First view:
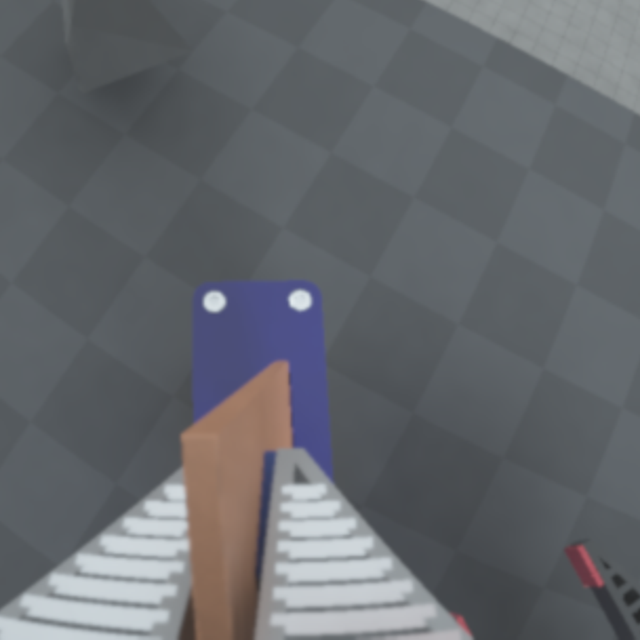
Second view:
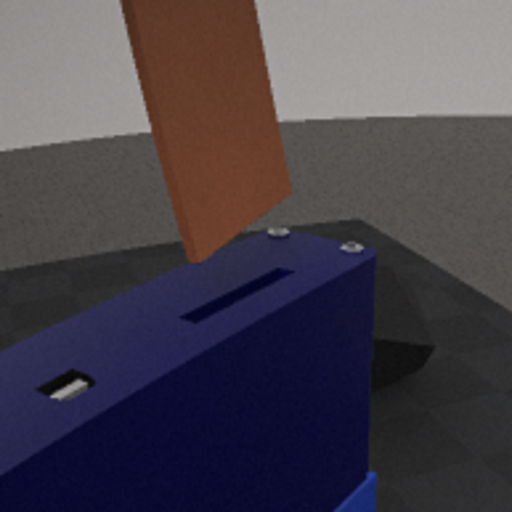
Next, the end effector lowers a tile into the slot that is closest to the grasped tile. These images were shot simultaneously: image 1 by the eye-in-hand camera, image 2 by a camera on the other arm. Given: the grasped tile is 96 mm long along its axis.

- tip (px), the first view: [284, 429]
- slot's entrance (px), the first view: [283, 439]
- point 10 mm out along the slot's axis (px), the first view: [284, 437]
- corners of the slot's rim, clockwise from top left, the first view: [270, 373], [290, 372], [297, 505], [276, 506]
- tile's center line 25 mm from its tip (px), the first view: [276, 451]
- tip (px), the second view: [243, 225]
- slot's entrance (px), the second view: [240, 293]
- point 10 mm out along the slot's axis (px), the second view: [239, 245]
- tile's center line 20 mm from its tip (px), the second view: [220, 130]
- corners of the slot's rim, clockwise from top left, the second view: [177, 318], [278, 267], [296, 271], [196, 323]
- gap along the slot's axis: 13.7 mm
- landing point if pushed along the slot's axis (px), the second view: [244, 290]
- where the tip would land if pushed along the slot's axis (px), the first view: [282, 433]
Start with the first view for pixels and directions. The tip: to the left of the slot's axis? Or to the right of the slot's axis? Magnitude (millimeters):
0.2 mm left
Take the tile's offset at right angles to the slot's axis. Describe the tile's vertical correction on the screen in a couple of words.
Move it down
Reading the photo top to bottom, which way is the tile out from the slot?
Toward the top
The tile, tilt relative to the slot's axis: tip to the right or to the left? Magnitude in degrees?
5 deg right
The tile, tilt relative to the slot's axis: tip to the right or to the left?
right
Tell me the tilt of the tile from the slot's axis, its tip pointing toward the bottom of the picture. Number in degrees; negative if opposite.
-13
